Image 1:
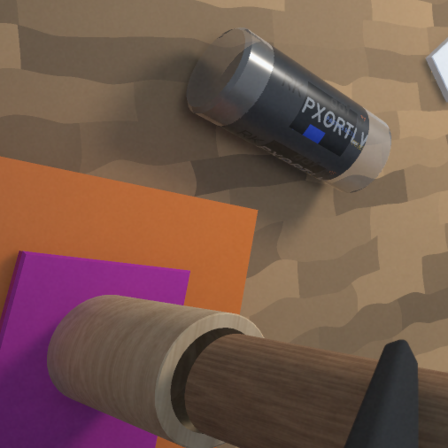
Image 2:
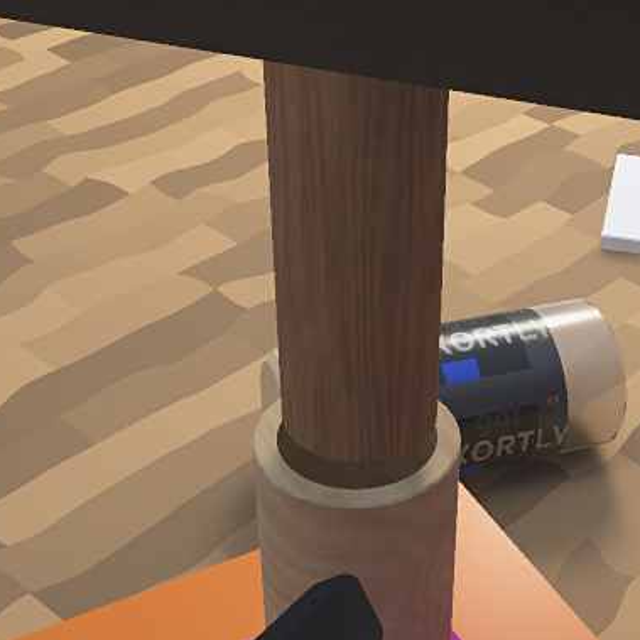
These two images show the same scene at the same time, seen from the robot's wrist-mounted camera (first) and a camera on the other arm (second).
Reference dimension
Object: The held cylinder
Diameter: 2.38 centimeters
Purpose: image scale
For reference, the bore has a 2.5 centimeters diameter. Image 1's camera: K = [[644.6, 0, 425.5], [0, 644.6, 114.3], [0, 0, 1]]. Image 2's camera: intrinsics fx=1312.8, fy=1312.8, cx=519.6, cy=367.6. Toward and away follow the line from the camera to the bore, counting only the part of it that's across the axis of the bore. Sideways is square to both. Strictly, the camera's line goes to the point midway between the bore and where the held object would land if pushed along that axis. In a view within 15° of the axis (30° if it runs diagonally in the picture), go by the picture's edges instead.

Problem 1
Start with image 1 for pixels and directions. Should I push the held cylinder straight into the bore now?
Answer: Yes. It's lined up and straight, so slide it straight in.
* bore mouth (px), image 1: (217,379)
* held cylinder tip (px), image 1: (229,384)
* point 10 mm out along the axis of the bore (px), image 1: (240,385)
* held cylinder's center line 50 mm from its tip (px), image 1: (372,424)
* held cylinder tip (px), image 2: (360,411)
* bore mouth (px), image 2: (357,436)
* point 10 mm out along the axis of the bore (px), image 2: (357,385)
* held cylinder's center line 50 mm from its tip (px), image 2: (357,113)
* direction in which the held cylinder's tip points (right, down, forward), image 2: [-0.07, 0.80, 0.59]
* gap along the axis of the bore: 5.0 mm
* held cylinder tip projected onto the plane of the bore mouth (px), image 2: (360,436)
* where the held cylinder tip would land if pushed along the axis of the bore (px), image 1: (218,380)
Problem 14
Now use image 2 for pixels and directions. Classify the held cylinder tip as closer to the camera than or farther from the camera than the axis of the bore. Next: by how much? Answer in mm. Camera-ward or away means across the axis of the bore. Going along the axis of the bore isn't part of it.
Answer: closer, 0.2 mm
